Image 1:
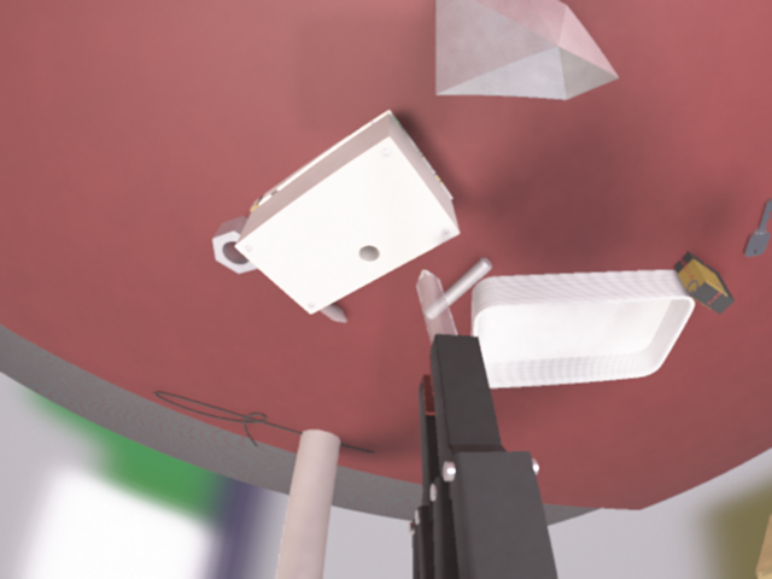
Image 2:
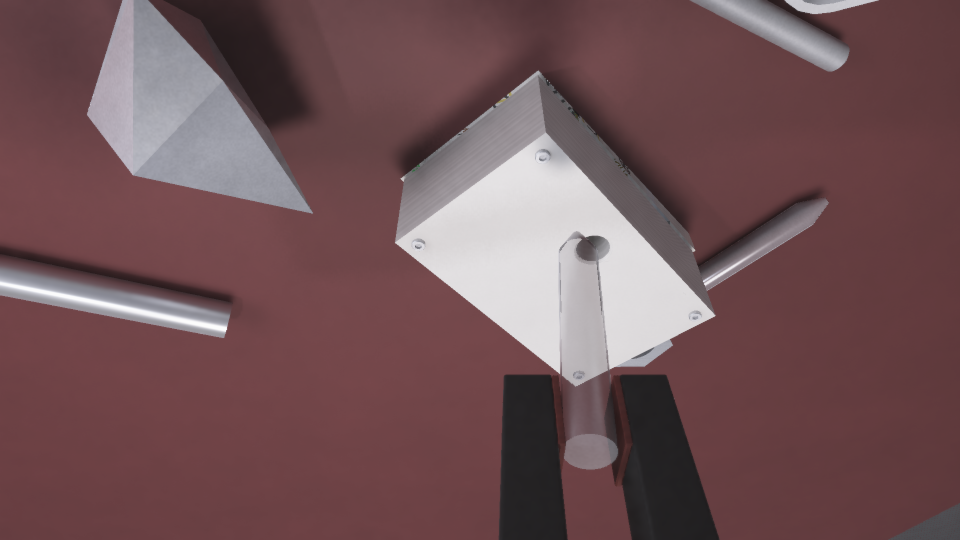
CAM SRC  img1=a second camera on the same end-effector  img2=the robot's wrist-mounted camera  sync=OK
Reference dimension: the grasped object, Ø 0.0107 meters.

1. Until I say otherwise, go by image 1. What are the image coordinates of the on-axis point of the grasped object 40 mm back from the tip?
(442, 331)
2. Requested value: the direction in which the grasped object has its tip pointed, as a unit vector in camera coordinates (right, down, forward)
[-0.10, -0.61, 0.78]
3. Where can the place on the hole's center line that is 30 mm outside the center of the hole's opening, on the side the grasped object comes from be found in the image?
(367, 293)
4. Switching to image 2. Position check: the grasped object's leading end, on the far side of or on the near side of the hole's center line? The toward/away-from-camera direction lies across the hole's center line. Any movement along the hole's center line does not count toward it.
Near side
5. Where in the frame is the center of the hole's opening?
(593, 250)
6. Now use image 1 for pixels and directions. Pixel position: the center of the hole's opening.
(369, 254)
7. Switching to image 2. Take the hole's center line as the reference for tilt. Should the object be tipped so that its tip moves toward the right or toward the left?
Its tip should move toward the left.
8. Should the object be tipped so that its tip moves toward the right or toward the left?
Its tip should move toward the left.
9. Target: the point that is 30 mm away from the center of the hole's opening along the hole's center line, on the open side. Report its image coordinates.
(605, 315)
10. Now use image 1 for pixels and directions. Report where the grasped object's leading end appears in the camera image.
(424, 272)
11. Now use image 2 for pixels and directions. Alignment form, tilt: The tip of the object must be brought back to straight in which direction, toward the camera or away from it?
The tip must be brought back 6° toward the camera.
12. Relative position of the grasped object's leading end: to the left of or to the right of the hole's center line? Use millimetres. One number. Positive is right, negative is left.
-4.1
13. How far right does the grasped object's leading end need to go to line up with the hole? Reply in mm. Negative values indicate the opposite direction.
4.1
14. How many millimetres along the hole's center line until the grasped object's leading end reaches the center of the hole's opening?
23.8 mm
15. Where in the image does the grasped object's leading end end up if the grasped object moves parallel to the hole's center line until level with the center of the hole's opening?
(568, 186)
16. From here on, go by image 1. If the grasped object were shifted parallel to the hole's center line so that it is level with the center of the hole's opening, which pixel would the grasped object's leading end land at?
(421, 242)
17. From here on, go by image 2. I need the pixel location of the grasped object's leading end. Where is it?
(576, 235)
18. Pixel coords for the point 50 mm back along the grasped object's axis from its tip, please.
(584, 361)
